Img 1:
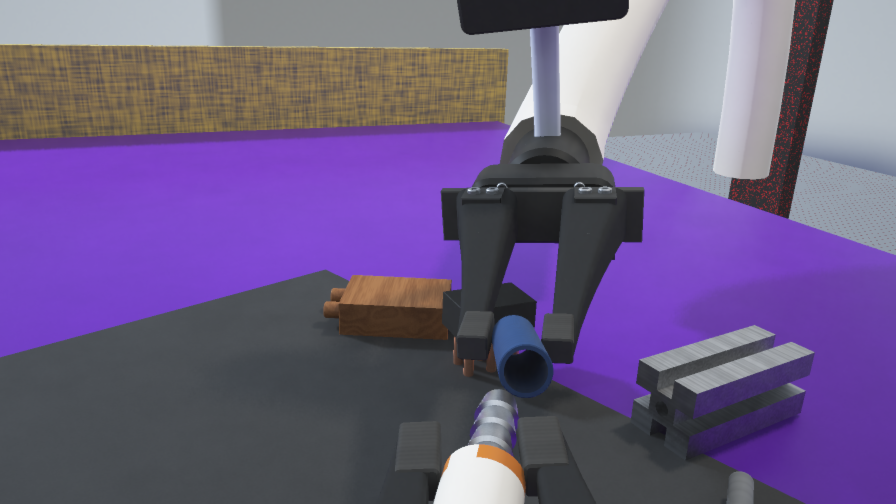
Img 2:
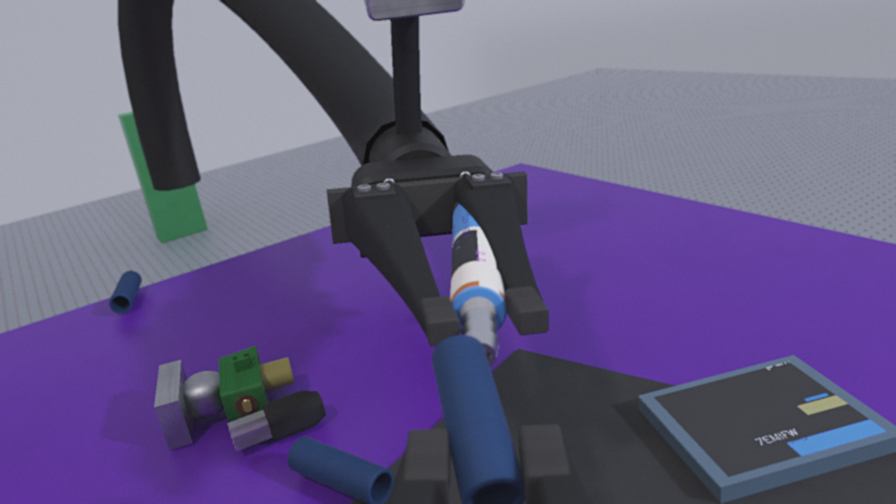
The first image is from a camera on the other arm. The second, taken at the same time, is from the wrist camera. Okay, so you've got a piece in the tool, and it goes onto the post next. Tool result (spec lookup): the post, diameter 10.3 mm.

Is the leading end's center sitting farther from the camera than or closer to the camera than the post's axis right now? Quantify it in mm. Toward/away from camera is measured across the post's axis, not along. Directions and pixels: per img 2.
Closer, 4.7 mm
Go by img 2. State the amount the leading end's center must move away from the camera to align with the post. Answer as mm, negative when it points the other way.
+4.7
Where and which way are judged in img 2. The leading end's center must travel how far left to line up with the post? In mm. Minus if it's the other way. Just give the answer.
-5.8
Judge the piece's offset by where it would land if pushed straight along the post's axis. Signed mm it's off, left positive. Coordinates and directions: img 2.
5.8 mm
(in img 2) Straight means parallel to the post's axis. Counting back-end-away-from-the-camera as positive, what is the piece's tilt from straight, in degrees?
16 degrees
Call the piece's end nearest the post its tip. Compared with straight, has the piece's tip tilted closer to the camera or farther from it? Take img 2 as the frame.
Closer to the camera.
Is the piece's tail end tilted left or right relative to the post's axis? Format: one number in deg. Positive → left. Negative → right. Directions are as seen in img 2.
-10
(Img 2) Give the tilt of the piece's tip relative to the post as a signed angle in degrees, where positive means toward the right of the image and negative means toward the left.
-10°
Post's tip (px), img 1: (499, 403)
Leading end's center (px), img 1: (525, 371)
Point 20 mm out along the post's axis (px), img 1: (508, 361)
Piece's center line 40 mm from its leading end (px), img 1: (513, 338)
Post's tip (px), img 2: (480, 356)
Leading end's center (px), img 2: (457, 354)
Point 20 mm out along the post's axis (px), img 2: (483, 398)
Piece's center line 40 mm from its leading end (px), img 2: (493, 492)
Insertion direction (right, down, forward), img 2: [0.02, -0.34, 0.94]
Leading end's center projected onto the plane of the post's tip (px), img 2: (457, 340)
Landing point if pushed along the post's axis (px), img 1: (523, 387)
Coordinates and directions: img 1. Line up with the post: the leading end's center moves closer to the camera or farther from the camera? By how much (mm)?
Farther, 5.8 mm
